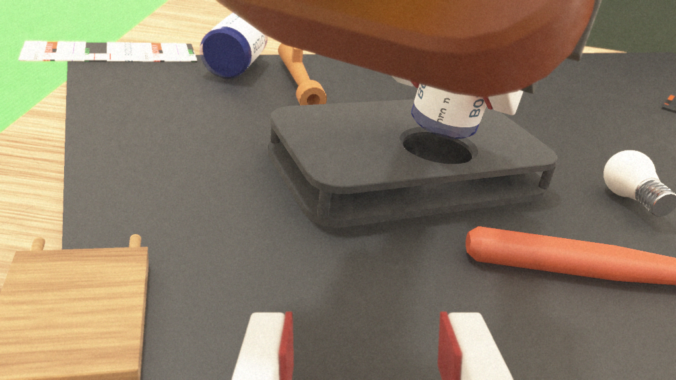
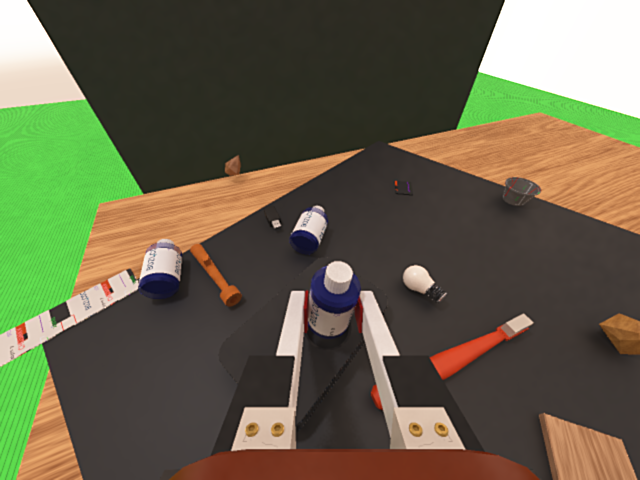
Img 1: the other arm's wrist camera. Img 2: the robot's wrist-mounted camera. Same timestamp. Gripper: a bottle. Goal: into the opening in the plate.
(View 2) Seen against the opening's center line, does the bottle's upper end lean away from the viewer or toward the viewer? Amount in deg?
Away, 1 degree
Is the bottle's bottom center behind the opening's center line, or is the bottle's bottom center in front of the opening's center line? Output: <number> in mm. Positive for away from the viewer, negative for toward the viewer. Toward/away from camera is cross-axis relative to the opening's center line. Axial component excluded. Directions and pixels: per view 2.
0
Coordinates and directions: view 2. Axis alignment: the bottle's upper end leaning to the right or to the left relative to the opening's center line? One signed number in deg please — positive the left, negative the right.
-6
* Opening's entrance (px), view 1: (438, 144)
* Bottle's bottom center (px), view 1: (442, 123)
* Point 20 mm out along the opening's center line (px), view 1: (447, 106)
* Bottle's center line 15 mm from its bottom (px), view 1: (452, 95)
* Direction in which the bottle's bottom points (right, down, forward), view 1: [-0.21, 0.81, 0.54]
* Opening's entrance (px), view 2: (327, 326)
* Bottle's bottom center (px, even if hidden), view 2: (327, 319)
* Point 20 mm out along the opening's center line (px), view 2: (328, 313)
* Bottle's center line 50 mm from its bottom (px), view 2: (337, 281)
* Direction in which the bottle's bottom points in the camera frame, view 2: [-0.10, 0.70, 0.71]
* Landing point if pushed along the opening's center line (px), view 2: (327, 326)
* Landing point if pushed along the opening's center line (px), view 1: (438, 144)
